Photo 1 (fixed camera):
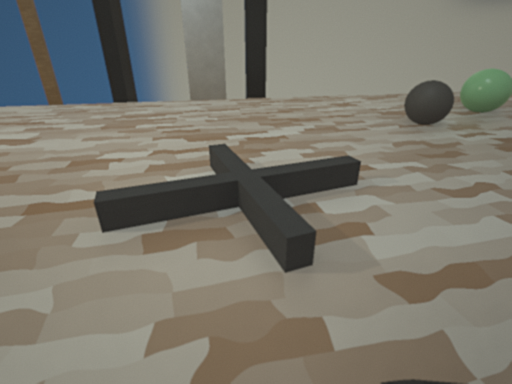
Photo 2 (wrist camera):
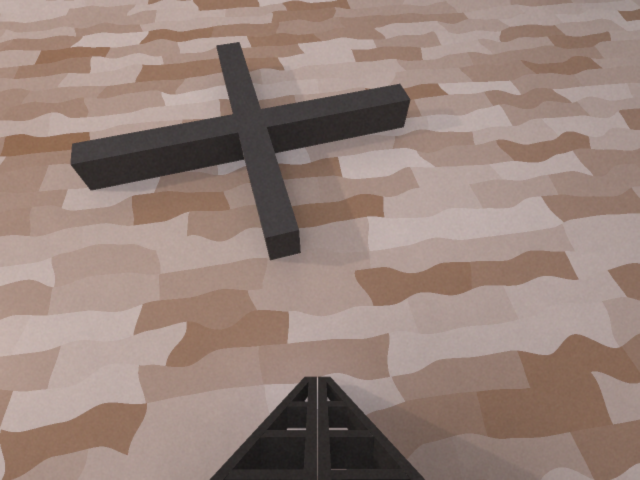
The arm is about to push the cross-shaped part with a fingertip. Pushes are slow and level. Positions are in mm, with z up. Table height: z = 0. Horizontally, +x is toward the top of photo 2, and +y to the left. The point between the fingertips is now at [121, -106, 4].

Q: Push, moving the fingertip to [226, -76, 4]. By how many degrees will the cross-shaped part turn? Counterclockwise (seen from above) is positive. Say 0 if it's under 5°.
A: 0

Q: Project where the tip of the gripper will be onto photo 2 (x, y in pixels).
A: [259, 167]

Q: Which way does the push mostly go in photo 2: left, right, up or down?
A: up

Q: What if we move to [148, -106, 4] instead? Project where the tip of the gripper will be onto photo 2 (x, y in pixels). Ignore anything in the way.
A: [317, 310]

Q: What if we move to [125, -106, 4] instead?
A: [317, 370]

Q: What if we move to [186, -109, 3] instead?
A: [325, 234]
